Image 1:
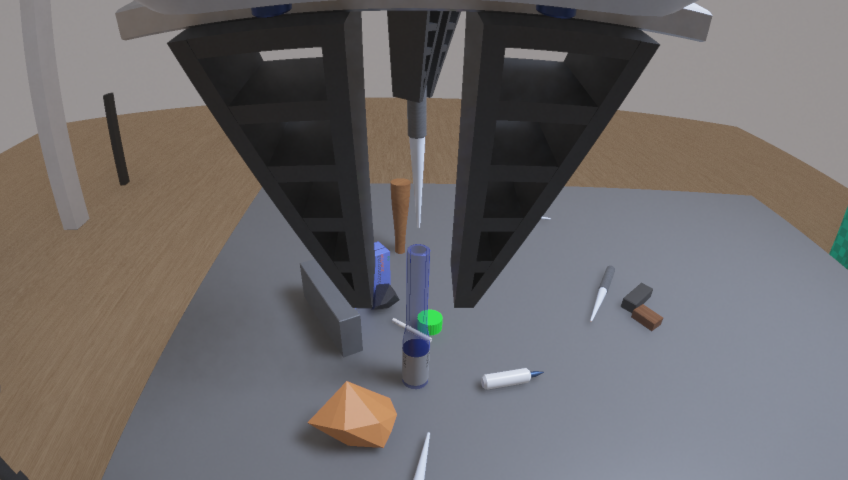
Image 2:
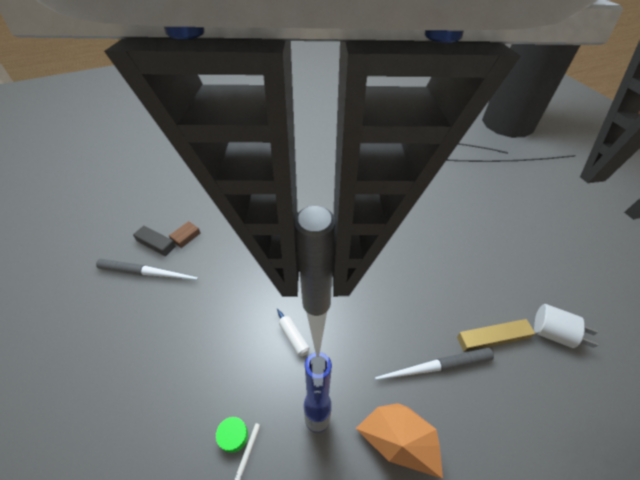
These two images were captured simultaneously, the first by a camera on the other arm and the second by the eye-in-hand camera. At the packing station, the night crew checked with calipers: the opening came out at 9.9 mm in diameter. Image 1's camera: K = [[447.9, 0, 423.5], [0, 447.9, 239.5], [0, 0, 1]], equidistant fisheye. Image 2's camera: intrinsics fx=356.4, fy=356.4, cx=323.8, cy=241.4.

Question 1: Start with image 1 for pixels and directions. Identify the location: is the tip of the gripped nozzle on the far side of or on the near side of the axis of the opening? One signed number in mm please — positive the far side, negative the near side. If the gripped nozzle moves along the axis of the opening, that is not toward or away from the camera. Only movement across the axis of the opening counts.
0.5
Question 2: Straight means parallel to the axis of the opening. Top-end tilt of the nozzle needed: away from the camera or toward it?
The top end needs tilting 2° toward the camera.
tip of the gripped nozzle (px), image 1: (418, 227)
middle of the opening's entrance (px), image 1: (418, 249)
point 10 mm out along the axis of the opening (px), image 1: (418, 235)
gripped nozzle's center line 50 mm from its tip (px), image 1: (417, 145)
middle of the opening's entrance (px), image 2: (318, 365)
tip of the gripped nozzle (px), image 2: (317, 355)
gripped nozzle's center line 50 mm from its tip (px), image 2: (316, 309)
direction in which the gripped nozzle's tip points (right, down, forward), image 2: [-0.01, 0.59, 0.80]
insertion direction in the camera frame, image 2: [-0.02, 0.63, 0.78]
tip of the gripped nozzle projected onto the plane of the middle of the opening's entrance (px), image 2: (317, 366)
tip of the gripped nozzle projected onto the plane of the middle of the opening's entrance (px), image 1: (417, 249)
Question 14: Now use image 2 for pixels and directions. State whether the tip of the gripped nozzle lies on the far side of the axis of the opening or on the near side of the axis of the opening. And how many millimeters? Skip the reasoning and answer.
near side, 0.5 mm
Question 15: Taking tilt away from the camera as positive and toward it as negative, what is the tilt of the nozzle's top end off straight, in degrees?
-3°
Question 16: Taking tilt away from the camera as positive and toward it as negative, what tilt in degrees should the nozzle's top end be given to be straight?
+3°
